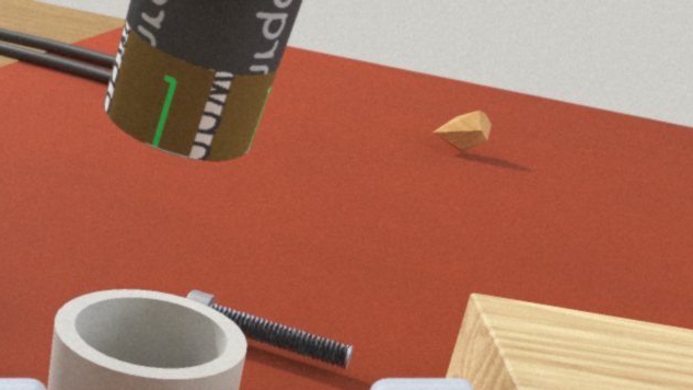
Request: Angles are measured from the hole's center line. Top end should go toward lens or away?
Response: away

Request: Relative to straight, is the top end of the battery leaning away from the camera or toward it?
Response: It leans 9 degrees toward the camera.

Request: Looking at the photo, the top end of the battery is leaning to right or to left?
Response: right

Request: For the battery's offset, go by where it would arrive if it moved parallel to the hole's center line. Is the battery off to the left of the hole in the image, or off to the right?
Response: It's off to the left.
